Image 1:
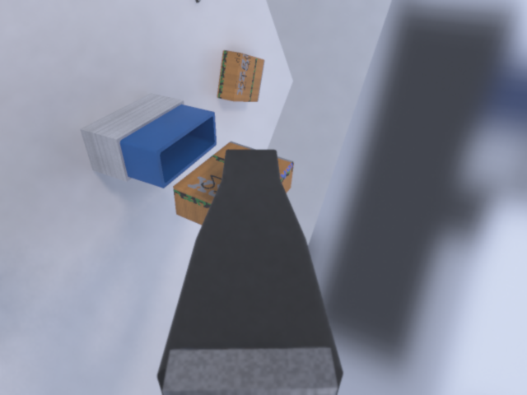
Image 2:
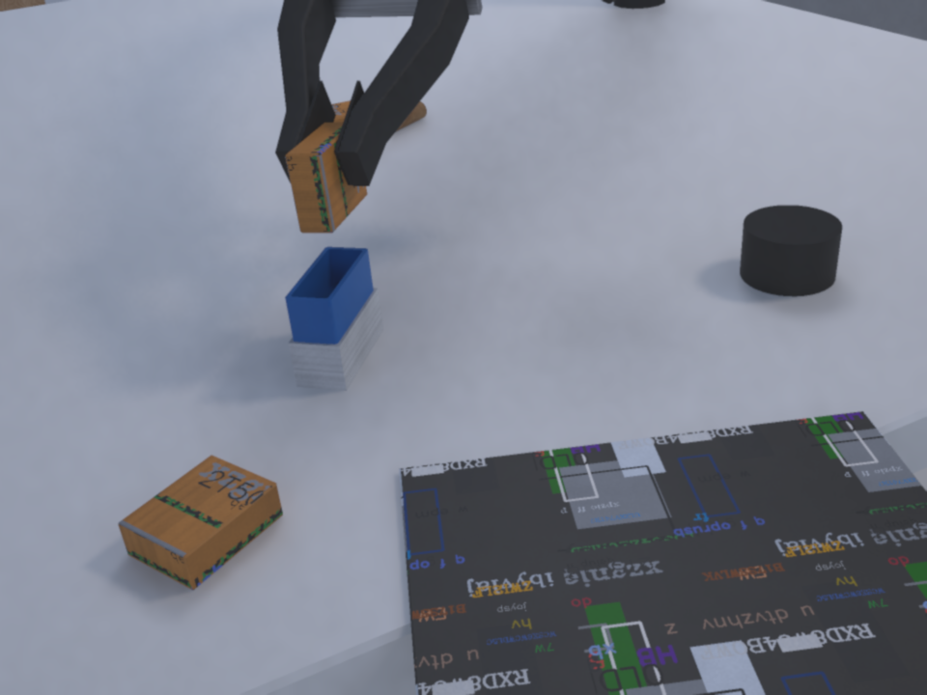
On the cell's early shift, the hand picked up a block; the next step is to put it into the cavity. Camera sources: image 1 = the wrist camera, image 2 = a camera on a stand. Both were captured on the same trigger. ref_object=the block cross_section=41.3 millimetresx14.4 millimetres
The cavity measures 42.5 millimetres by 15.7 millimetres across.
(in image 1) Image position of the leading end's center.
(204, 175)

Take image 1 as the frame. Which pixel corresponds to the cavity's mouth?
(190, 147)

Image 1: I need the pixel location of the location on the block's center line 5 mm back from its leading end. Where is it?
(214, 178)

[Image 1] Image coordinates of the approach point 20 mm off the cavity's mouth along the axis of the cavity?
(227, 157)

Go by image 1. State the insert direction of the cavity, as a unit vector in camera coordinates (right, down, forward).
[-0.90, -0.27, 0.33]

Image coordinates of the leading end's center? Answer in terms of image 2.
(335, 213)

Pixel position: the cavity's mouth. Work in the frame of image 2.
(328, 272)

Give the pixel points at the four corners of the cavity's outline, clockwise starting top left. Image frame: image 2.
(328, 248), (363, 250), (327, 298), (290, 296)

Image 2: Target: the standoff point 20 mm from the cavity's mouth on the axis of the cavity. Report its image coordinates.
(320, 227)

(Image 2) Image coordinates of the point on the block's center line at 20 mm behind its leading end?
(327, 167)

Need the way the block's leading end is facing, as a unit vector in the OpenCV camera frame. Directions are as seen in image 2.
[0.11, 0.87, 0.48]

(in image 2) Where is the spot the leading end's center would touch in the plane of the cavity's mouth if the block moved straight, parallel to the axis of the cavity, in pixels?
(341, 254)

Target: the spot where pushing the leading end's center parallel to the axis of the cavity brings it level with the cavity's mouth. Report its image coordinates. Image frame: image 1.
(168, 164)

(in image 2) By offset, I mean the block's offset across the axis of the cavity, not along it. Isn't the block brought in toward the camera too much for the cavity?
No

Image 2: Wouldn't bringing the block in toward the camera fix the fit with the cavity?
Yes

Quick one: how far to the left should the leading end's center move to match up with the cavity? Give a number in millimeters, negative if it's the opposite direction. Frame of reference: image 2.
6.6

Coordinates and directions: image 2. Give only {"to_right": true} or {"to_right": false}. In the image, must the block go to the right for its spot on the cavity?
{"to_right": false}

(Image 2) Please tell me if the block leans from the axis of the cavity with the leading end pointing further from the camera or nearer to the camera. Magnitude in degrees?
nearer, 3°

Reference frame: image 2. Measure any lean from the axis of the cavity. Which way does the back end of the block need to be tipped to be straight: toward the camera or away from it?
The back end needs to be tipped toward the camera.

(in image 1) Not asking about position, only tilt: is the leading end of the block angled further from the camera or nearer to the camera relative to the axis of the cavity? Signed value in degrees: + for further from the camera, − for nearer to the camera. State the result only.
0
